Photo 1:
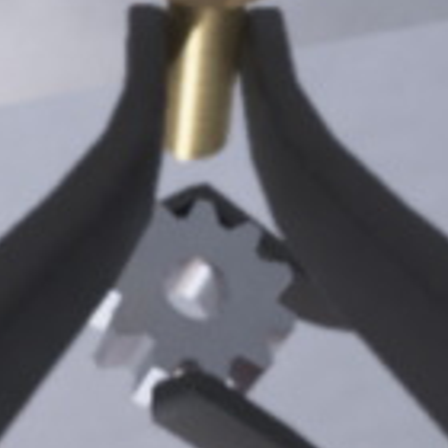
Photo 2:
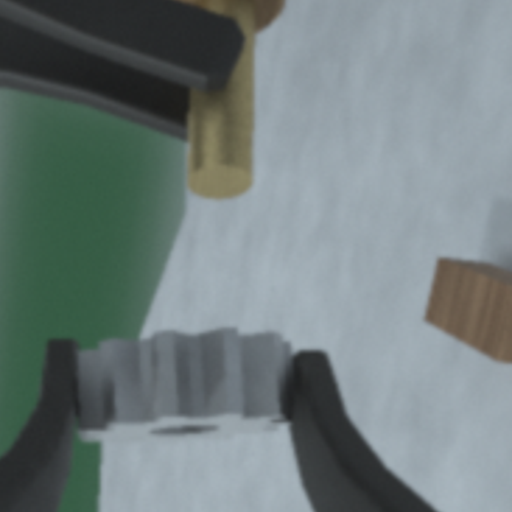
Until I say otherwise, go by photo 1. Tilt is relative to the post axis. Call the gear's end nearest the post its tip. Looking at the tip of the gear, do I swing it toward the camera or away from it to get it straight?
Away
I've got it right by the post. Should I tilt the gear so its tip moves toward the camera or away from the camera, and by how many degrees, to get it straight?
Tip away from the camera, 5°
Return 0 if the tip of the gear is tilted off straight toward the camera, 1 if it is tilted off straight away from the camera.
0
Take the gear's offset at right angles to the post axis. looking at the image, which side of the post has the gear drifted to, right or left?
right
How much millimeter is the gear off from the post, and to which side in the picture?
3 mm to the right
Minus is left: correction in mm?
-3 mm
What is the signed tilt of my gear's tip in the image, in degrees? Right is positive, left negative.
13°
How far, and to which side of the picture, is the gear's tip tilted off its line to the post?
13° to the right
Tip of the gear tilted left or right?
Right
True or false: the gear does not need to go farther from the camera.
False
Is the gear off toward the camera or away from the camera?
toward the camera
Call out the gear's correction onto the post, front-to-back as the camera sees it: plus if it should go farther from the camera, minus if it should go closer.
+4 mm
